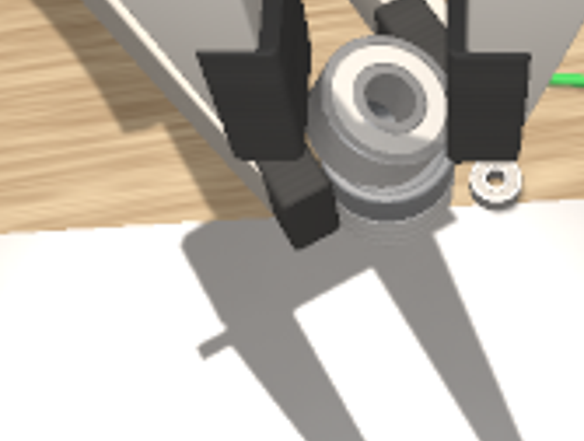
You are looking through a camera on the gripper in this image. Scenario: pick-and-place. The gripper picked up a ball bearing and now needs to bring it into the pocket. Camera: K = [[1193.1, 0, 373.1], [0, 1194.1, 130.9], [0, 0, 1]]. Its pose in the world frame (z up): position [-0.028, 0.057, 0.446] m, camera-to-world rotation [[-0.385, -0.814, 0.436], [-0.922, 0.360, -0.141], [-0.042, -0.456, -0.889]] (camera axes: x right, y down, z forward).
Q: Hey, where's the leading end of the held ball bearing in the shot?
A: (371, 123)
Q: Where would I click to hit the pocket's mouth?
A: (386, 137)
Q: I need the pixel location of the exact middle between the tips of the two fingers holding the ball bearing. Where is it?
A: (377, 101)
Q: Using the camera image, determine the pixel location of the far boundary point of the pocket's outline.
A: (383, 87)
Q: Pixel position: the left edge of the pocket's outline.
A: (330, 141)
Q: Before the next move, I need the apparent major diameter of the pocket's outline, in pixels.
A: 113
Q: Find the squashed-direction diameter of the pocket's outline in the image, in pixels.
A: 102
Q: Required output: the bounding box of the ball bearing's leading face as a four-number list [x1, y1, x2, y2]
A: [304, 62, 436, 187]
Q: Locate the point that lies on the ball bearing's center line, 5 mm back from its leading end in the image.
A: (381, 109)
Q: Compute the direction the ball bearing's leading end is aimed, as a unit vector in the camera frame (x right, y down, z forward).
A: [-0.32, 0.42, 0.85]
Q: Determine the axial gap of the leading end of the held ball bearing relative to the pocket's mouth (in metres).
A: 0.0421
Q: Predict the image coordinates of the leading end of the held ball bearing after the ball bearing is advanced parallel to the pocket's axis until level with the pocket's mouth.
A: (379, 225)
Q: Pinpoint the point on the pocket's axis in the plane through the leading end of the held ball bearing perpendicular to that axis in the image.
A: (380, 22)
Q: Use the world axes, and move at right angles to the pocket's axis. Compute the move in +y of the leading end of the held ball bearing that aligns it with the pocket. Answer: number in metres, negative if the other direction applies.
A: -0.0082
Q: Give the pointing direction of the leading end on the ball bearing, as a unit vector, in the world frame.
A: [0.15, 0.33, -0.93]
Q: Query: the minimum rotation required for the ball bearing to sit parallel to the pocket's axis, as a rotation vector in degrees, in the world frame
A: [-19, 7, 0]
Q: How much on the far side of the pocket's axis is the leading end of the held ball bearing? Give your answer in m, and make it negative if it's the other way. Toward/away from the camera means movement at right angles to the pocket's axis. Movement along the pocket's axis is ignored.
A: -0.0176
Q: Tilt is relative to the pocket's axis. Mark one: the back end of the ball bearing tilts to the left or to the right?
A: right
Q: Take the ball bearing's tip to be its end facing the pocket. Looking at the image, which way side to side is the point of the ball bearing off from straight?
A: Left
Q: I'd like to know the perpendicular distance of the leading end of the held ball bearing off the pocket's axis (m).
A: 0.0178
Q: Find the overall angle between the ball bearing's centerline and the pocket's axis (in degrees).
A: 20
